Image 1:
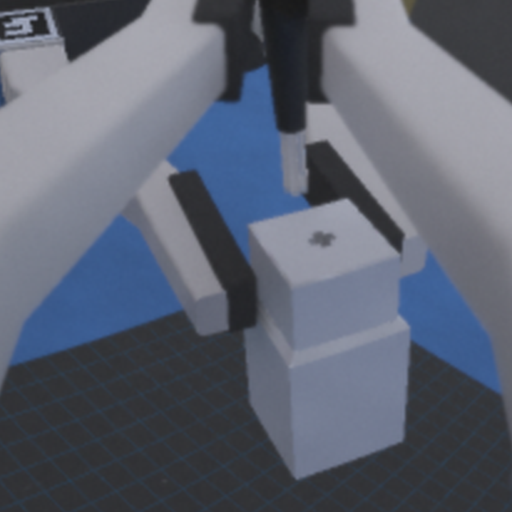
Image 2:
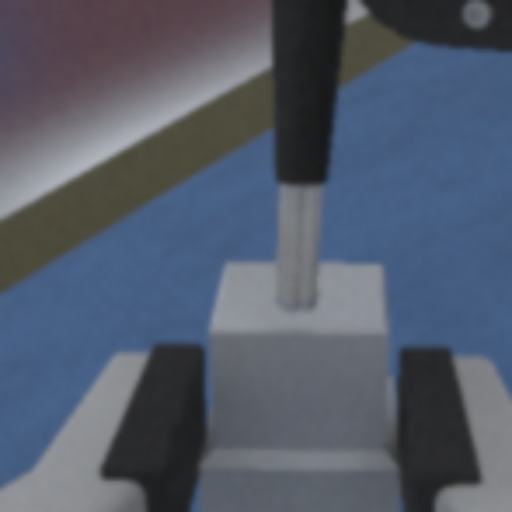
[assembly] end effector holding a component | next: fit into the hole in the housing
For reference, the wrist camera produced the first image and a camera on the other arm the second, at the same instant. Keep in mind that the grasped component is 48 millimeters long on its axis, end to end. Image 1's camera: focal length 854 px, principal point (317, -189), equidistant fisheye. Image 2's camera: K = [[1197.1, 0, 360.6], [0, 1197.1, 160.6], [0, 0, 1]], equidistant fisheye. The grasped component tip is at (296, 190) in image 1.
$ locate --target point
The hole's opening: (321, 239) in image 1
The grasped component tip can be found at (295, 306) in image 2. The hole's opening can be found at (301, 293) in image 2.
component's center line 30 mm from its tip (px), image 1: (284, 23)
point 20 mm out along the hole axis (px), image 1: (320, 128)
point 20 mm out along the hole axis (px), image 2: (301, 105)
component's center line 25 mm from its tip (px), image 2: (307, 43)
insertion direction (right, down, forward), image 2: [-0.01, 0.95, 0.30]
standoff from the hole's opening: 3.1 mm
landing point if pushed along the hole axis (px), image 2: (296, 335)
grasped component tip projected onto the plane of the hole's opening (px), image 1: (296, 205)
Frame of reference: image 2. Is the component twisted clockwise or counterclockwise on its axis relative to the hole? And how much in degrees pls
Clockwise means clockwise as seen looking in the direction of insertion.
Can't tell exactly from this view: somewhere between 46° clockwise and 11° clockwise. A closer look or another angle would help.
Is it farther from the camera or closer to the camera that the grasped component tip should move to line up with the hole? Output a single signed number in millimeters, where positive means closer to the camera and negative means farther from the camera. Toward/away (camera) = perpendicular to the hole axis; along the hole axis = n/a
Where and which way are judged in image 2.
-10.0
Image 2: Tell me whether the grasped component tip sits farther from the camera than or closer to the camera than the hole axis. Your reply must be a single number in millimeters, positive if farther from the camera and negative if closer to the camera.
-10.0
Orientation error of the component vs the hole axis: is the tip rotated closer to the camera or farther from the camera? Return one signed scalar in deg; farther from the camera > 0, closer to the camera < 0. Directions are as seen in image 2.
-1
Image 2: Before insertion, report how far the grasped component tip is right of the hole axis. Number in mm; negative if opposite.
-0.6
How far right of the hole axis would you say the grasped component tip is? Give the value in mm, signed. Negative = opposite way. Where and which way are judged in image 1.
-3.8
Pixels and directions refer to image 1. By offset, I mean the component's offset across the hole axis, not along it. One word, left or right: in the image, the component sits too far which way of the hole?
left
